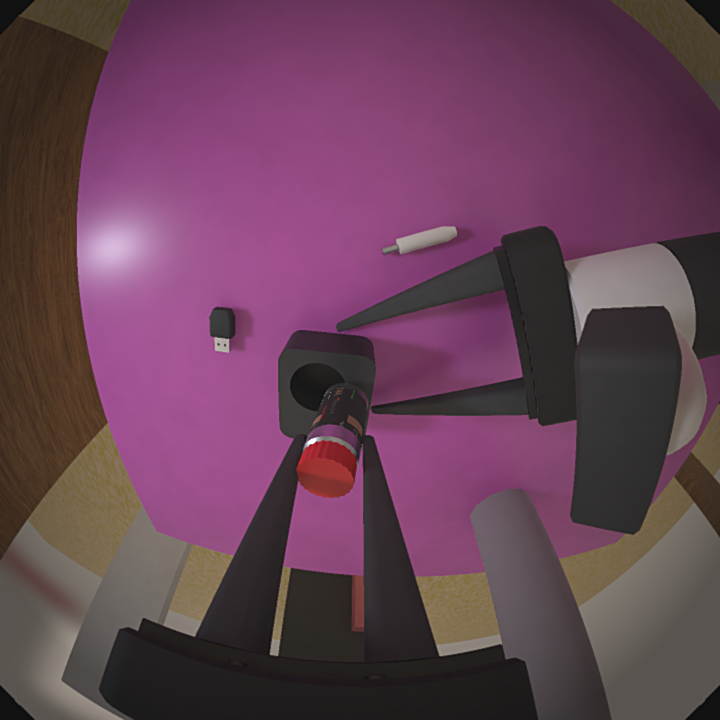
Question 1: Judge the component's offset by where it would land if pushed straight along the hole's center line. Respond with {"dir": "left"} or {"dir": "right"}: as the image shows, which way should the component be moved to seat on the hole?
{"dir": "left"}
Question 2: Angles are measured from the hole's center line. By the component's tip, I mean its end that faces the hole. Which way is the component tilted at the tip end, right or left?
Right
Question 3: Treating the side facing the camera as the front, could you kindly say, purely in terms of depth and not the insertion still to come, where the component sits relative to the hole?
Behind it
